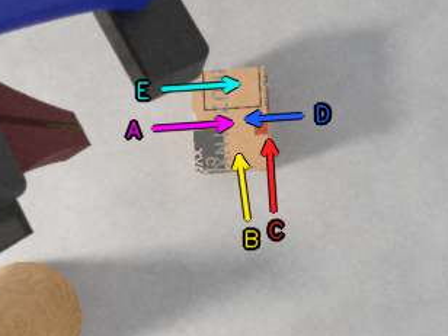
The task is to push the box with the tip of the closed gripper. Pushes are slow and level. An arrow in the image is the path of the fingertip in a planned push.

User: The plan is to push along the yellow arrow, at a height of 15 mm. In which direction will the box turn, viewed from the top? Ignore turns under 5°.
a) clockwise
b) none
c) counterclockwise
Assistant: b
